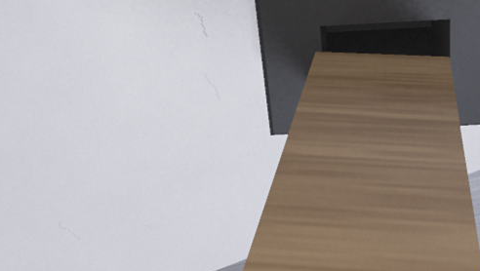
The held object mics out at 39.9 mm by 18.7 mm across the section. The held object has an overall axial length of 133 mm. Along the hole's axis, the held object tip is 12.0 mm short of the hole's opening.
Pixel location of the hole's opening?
(385, 51)
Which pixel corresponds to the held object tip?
(381, 80)
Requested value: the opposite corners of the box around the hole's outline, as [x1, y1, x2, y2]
[319, 19, 450, 82]
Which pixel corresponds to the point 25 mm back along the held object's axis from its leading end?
(377, 121)
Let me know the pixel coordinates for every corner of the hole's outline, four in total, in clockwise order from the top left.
(319, 26), (450, 19), (449, 76), (324, 82)
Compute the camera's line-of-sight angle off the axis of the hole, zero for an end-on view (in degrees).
24
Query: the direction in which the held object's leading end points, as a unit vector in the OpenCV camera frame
[0.10, -0.39, 0.91]
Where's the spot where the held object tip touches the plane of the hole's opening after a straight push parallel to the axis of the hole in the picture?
(378, 64)
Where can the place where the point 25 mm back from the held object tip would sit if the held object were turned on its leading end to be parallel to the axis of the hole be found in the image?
(386, 121)
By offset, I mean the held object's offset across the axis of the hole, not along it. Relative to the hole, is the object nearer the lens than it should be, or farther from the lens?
Farther
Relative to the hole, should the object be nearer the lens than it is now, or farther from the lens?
Nearer
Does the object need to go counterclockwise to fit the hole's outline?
Yes
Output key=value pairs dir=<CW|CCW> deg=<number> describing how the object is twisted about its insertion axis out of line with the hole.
dir=CW deg=3
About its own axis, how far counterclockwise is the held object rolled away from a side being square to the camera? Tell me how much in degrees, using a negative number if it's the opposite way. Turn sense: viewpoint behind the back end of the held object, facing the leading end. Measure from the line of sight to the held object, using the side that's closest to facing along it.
3
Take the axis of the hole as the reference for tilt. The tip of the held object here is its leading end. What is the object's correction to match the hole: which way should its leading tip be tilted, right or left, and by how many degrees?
Left, 6 degrees
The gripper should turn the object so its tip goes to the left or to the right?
So the tip goes to the left.
